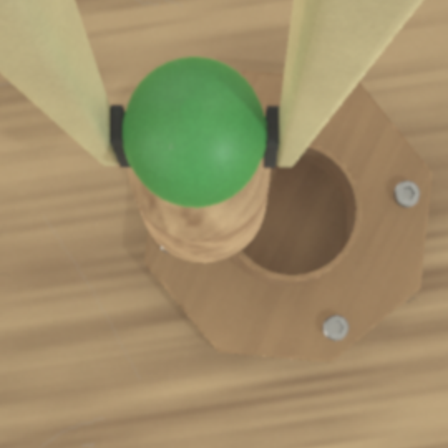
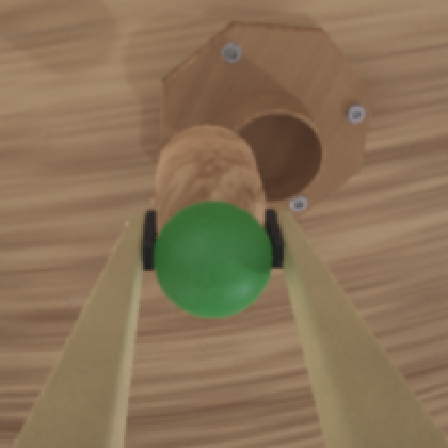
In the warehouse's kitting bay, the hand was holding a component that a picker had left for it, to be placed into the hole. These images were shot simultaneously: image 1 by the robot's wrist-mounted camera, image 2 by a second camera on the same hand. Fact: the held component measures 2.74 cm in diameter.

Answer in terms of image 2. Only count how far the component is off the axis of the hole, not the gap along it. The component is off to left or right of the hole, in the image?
Left
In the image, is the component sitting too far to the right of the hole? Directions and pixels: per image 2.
No
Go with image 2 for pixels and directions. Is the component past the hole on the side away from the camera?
No
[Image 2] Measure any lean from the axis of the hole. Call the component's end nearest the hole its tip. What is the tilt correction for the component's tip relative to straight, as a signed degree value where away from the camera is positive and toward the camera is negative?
-4.9°
